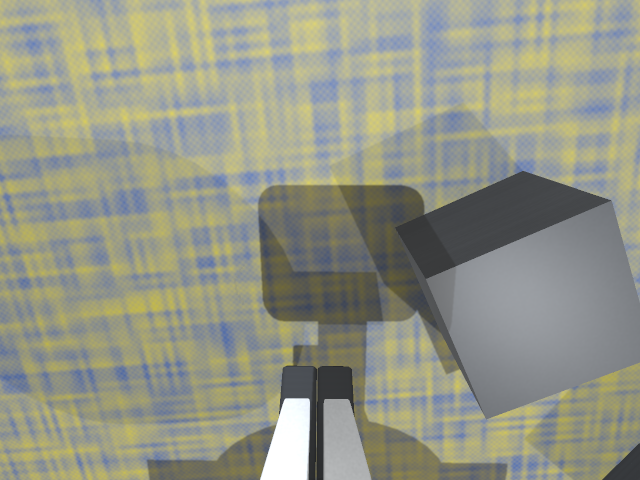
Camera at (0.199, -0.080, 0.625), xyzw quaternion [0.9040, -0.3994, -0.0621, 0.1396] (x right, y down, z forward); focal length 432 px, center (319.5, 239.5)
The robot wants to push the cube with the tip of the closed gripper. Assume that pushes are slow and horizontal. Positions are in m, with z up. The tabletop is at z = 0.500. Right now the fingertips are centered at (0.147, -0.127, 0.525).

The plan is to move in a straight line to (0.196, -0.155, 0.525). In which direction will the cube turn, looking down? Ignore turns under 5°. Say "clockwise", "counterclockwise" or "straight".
counterclockwise

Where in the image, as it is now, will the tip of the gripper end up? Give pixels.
(527, 315)

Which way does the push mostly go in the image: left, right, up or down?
right

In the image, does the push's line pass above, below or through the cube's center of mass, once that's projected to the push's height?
Below it
